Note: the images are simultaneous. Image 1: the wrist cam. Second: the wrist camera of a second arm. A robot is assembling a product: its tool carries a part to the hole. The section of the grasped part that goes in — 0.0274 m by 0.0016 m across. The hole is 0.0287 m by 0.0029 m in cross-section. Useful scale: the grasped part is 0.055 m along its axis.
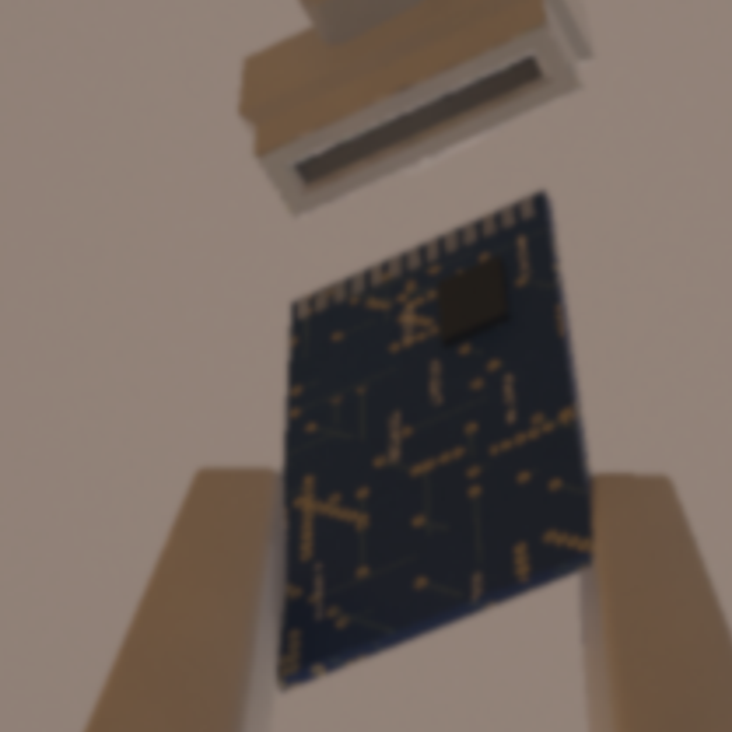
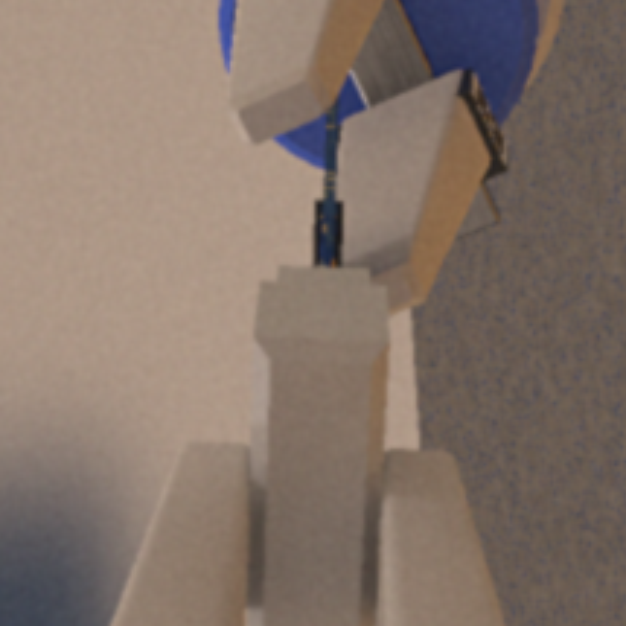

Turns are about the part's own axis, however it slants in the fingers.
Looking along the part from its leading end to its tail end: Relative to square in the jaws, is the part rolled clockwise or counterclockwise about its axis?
Clockwise
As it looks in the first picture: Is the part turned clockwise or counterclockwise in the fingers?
Counterclockwise
